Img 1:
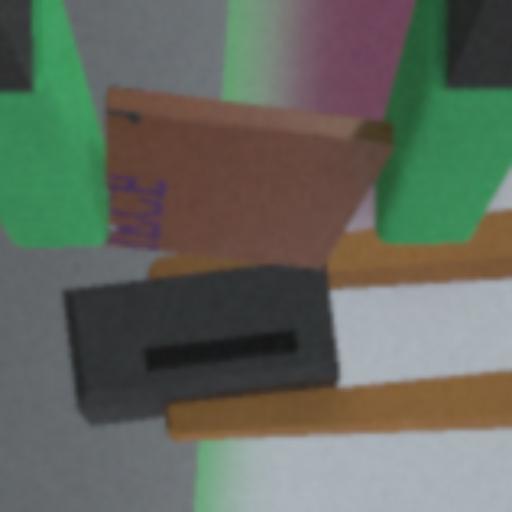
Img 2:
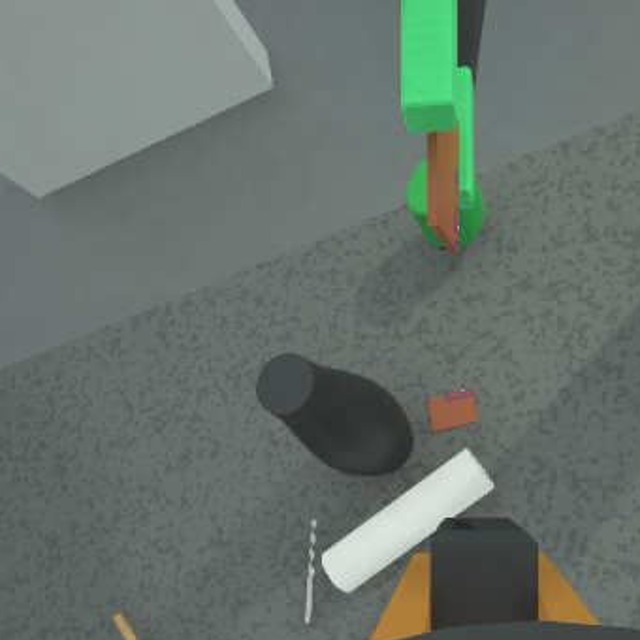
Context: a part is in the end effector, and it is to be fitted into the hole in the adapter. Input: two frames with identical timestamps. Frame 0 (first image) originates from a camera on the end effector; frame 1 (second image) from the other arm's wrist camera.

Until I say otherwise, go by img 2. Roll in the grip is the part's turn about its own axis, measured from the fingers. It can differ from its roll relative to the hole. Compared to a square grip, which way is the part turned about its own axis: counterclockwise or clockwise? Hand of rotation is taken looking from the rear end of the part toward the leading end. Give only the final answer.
clockwise
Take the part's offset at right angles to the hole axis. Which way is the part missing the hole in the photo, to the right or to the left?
It's missing it to the left.
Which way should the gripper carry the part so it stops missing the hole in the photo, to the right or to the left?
It should carry it to the right.
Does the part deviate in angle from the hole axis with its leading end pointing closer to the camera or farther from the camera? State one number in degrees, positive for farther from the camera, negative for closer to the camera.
+7.2
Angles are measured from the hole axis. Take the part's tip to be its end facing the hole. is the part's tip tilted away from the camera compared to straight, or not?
yes
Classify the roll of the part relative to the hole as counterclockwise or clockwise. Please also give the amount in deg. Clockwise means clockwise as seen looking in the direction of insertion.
clockwise, 11.0°
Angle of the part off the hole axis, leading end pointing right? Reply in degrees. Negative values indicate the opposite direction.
+0.3
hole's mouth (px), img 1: [220, 350]
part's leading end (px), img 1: [215, 248]
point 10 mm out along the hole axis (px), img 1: [219, 335]
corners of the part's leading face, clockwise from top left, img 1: [106, 227], [323, 250], [321, 269], [105, 246]
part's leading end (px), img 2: [444, 241]
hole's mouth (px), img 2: [463, 524]
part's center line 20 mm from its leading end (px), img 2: [444, 150]
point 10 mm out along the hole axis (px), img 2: [463, 479]
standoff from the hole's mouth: 64.1 mm
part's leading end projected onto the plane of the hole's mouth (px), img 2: [444, 524]
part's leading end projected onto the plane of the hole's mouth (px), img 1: [226, 374]
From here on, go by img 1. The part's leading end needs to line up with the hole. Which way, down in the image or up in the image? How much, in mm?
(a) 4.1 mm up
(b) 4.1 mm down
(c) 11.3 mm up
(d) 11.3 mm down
a
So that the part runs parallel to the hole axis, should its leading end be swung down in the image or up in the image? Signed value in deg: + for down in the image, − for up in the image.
-0.7
